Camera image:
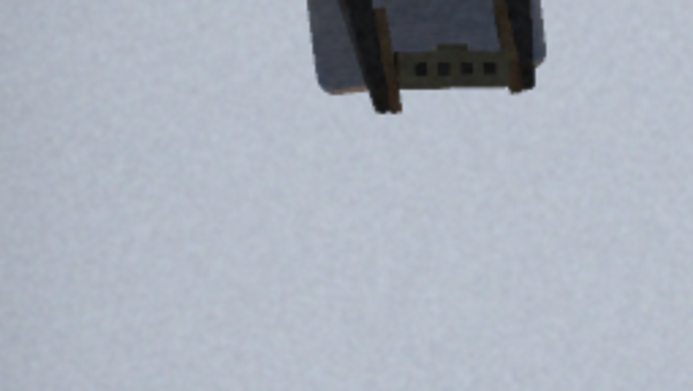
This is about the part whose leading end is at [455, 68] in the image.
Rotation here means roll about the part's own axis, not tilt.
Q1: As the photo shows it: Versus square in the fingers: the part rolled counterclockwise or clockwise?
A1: Clockwise
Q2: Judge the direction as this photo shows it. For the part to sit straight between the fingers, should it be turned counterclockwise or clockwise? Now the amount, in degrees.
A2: 8° counterclockwise
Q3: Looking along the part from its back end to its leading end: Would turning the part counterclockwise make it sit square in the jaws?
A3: No
